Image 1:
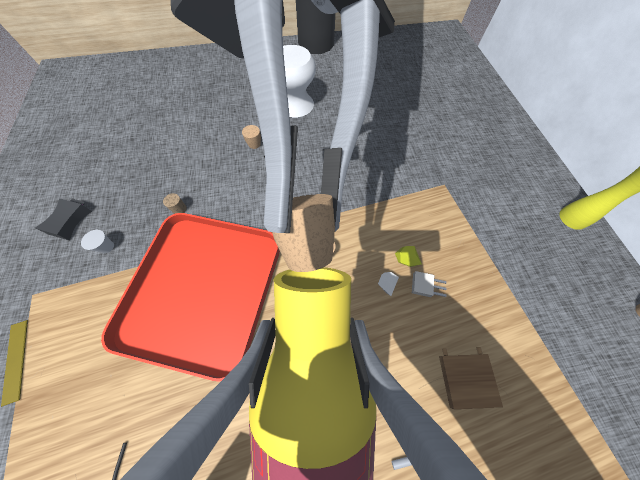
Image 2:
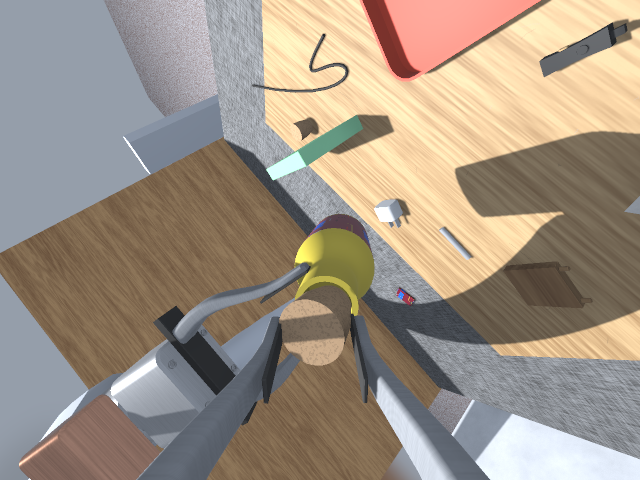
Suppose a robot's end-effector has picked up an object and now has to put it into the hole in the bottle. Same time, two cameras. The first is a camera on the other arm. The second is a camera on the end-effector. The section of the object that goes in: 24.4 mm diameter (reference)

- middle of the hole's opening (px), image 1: (312, 277)
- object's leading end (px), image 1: (310, 261)
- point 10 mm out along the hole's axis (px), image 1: (312, 253)
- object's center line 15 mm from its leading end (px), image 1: (303, 227)
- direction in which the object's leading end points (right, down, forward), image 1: [0.16, 0.93, 0.34]
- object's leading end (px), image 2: (331, 304)
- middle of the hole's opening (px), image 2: (325, 306)
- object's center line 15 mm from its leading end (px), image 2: (319, 320)
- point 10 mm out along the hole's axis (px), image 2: (323, 316)
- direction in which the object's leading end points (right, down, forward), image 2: [0.35, -0.18, 0.92]
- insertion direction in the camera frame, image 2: [0.12, -0.22, 0.97]
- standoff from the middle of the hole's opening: 5.5 mm
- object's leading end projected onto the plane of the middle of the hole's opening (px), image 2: (332, 299)
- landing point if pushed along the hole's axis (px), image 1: (310, 274)
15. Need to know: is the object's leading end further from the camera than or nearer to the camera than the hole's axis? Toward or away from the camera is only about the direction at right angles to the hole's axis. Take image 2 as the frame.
nearer
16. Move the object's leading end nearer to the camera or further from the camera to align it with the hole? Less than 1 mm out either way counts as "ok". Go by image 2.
further
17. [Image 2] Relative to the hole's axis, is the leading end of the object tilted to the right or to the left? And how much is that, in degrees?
13 degrees right
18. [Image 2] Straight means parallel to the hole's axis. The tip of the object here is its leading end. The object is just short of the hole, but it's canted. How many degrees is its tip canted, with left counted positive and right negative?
-13°
